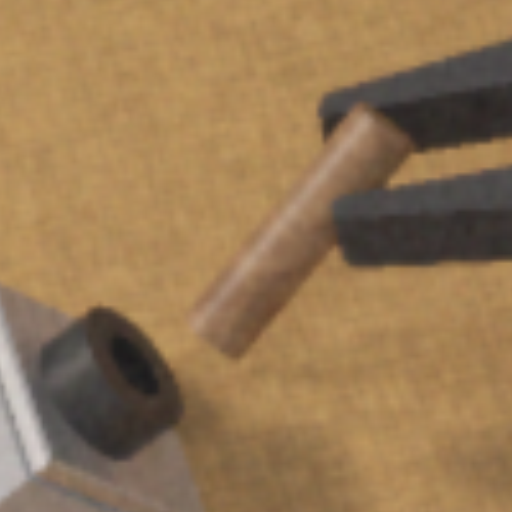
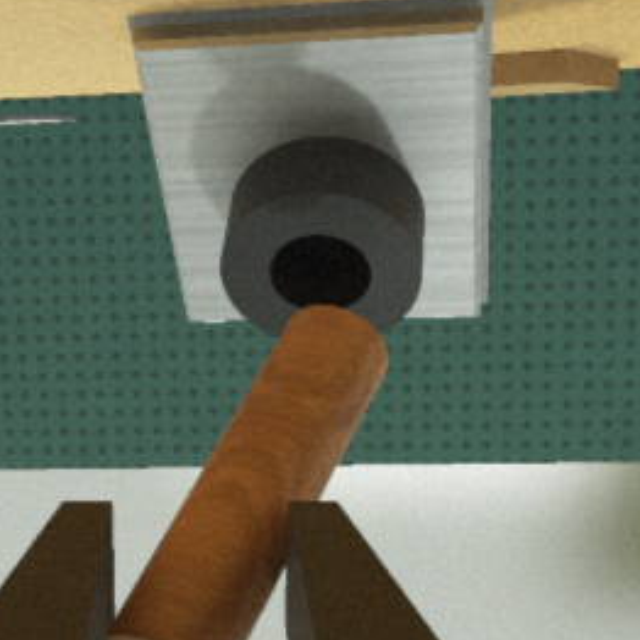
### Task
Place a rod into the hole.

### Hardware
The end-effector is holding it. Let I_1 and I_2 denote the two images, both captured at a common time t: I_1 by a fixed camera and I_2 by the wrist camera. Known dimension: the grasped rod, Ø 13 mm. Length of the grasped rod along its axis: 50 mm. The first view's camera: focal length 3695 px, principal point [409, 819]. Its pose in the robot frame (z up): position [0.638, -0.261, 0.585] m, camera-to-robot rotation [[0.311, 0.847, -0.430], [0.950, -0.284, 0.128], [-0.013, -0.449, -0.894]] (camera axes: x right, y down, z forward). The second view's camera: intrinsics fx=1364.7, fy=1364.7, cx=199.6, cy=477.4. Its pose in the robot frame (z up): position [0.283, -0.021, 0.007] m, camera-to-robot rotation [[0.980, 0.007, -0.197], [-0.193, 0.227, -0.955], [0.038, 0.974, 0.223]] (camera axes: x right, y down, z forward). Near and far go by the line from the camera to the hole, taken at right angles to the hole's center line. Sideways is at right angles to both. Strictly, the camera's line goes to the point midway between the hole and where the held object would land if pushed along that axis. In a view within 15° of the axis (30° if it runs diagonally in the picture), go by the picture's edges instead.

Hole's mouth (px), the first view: [134, 366]
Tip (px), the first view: [212, 337]
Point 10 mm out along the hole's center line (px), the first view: [174, 336]
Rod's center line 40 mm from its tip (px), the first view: [353, 167]
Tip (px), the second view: [337, 347]
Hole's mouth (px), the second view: [320, 274]
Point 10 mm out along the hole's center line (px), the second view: [313, 328]
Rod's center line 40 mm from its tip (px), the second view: [196, 602]
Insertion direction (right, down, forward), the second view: [0.13, -0.76, 0.64]
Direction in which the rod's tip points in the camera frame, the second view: [0.42, -0.71, 0.56]
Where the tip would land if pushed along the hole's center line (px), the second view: [345, 259]
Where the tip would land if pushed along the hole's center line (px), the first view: [148, 385]
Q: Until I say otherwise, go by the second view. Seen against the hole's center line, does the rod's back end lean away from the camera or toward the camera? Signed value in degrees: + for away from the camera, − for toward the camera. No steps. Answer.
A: 2
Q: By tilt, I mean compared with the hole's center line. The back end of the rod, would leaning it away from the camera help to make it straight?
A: No
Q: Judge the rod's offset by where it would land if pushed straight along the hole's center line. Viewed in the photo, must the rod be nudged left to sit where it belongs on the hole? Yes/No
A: Yes
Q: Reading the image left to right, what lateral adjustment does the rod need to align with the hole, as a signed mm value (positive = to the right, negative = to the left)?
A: -3.1 mm
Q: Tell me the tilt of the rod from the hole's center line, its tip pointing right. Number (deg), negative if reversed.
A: 17
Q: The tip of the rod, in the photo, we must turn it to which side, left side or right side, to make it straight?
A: left
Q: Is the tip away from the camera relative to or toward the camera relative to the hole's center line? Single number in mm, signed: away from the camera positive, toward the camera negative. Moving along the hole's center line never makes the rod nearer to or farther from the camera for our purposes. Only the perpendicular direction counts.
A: -2.9
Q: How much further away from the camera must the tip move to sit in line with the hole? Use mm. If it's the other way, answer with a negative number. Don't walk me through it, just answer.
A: 2.9
